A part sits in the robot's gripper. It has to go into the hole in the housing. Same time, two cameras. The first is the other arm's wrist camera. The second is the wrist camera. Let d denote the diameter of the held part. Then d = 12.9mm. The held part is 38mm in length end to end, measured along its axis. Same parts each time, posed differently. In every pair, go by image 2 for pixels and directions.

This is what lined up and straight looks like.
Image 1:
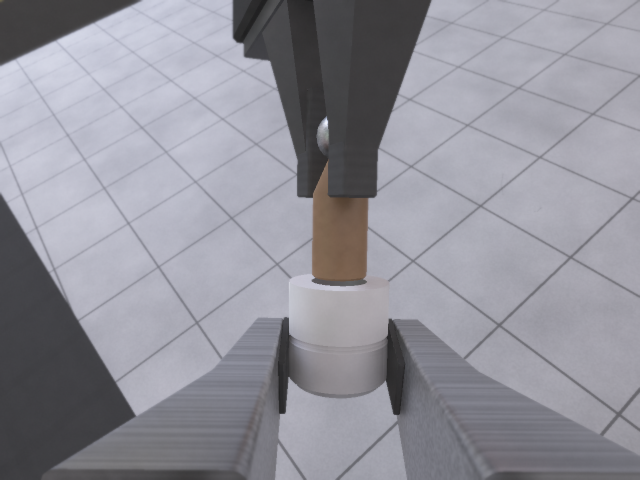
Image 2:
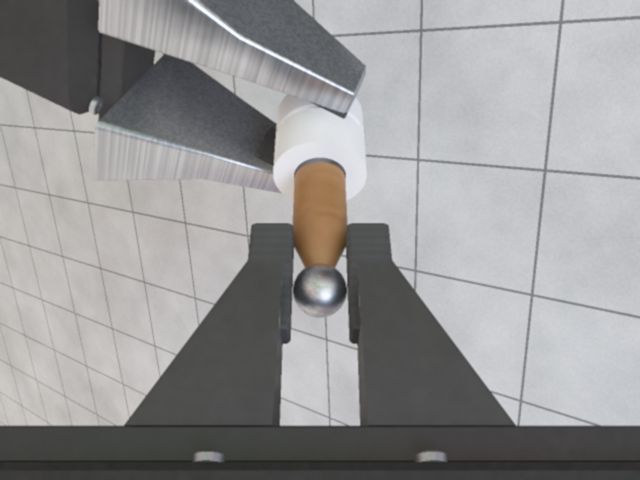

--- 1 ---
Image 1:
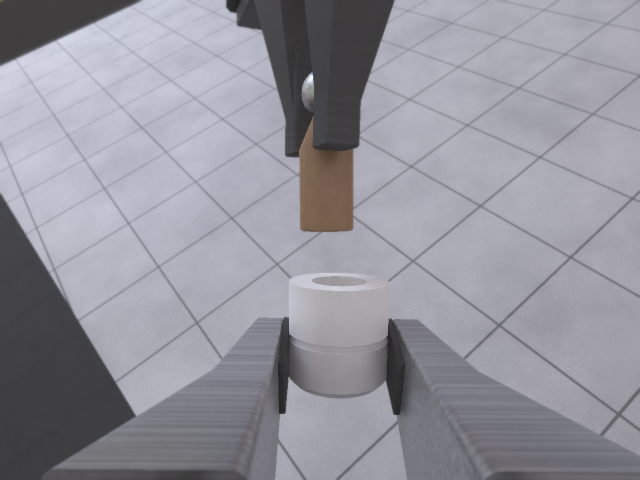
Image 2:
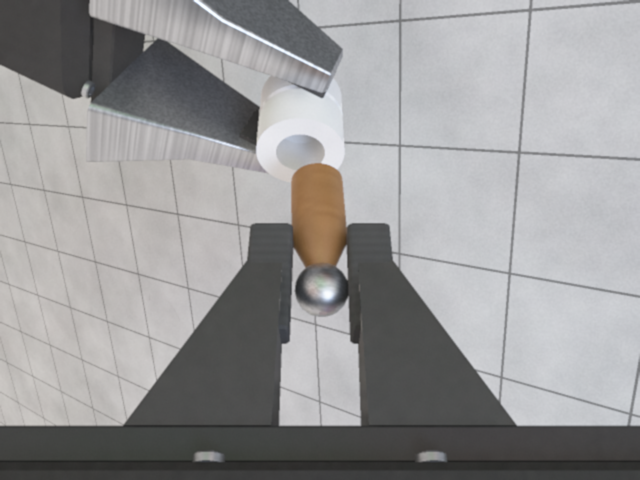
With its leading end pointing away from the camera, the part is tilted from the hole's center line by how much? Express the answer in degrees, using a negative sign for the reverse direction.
1
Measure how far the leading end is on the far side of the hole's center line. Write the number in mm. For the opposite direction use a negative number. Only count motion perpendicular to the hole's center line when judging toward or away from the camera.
-1.7
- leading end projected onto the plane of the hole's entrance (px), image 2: x=316, y=148
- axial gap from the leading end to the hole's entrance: 11.6 mm

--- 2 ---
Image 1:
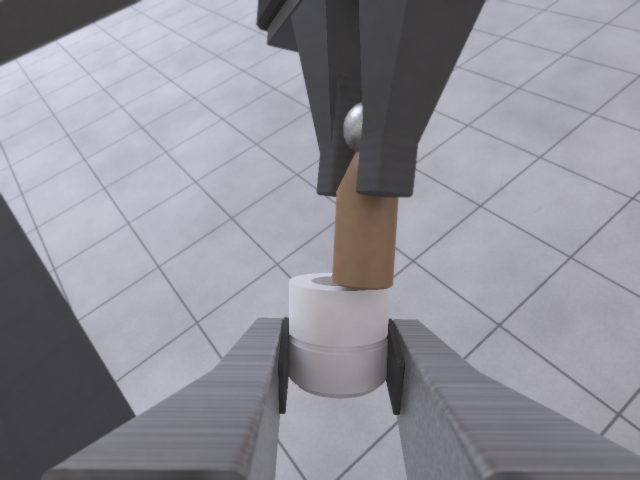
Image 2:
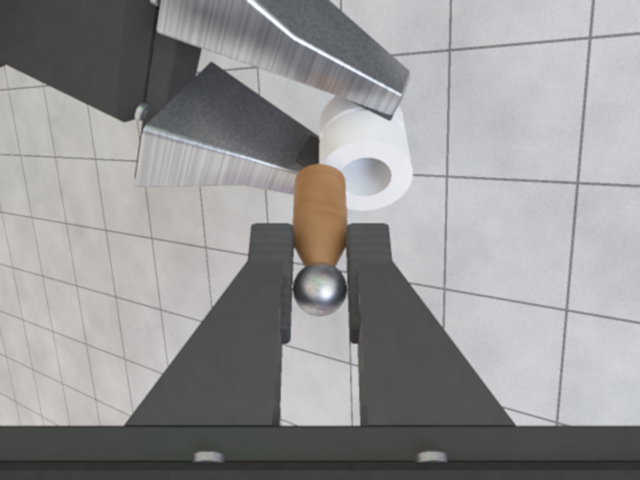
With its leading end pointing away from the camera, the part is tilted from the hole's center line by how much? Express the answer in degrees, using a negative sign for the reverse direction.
-2
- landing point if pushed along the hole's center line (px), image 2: x=320, y=178
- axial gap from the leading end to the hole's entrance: 1.3 mm

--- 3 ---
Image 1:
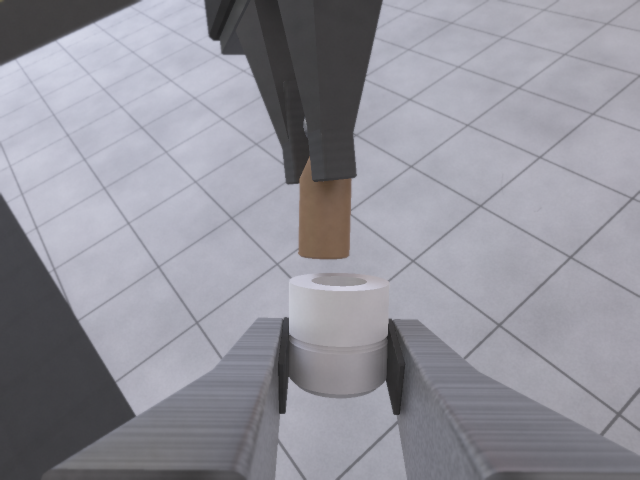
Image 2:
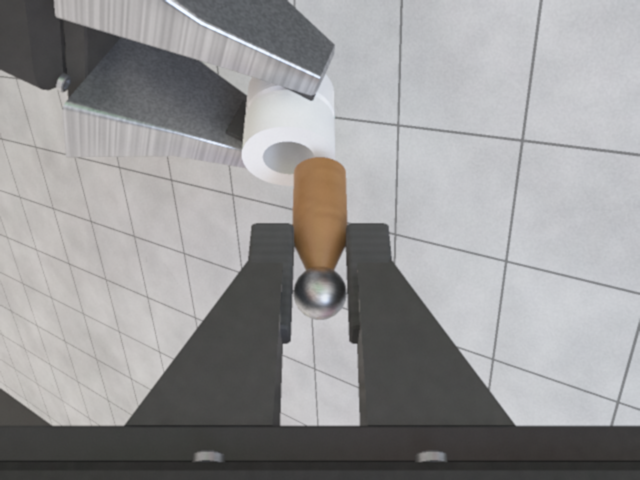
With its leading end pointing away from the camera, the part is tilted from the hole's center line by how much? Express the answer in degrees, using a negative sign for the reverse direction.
-1
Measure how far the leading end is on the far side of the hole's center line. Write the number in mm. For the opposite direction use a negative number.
-1.1
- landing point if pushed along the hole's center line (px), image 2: x=319, y=156
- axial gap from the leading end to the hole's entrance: 4.9 mm

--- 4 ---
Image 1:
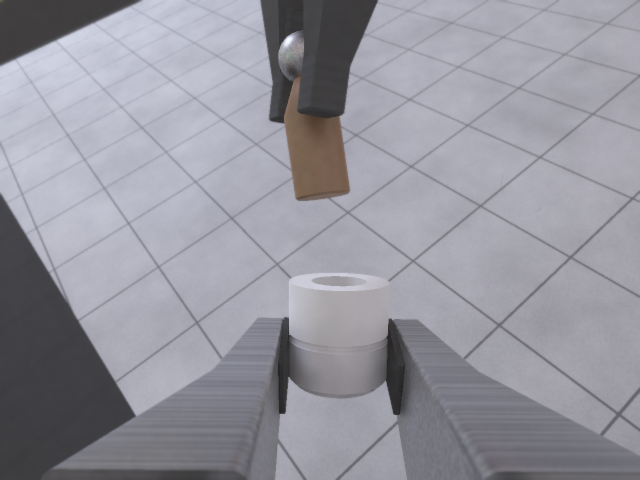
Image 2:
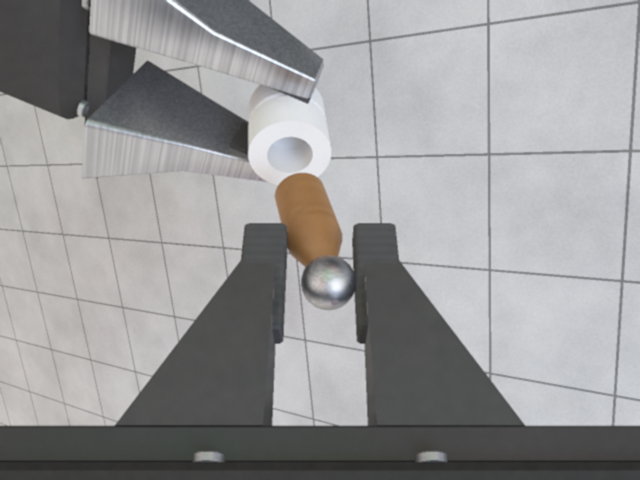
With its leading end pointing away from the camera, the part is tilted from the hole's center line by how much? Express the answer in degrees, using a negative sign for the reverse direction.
7
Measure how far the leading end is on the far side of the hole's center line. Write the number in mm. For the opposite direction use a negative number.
-3.7
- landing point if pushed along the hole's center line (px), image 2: x=294, y=144
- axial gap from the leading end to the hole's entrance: 19.6 mm
